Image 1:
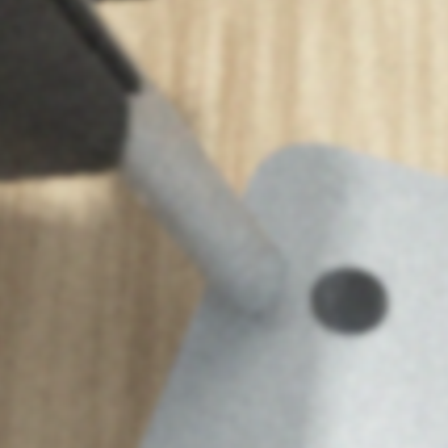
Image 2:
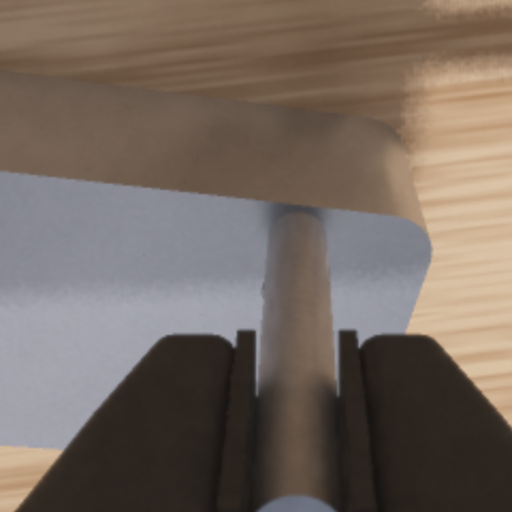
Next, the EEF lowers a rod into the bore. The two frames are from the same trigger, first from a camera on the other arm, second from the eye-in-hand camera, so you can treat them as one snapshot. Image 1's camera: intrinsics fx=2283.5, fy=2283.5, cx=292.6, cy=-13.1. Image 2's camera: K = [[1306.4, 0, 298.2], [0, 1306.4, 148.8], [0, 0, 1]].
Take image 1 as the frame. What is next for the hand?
Swing the rod's back end 20.8 degrees right and 5.3 degrees to the far side, pivoting on its leading end. Shift the rod 9.1 mm right and 0.7 mm to the near side. Then guide it straight in.

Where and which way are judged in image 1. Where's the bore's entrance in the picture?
(349, 301)

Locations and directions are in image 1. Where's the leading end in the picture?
(253, 278)

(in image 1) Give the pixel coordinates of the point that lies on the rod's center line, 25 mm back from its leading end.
(152, 150)

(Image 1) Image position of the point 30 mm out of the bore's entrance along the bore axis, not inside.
(371, 117)

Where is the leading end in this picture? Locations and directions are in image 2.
(297, 240)

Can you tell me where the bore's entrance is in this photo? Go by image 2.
(291, 289)

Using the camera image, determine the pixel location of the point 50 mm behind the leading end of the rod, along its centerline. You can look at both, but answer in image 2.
(296, 440)

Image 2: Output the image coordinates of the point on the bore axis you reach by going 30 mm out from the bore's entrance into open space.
(319, 481)

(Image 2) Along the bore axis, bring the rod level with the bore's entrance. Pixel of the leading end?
(296, 232)

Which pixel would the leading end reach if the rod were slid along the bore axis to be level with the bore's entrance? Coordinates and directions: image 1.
(253, 286)

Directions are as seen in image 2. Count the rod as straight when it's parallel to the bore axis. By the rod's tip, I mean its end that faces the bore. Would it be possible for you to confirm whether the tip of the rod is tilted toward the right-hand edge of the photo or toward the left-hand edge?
It is tilted toward the right-hand edge.

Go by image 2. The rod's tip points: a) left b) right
b
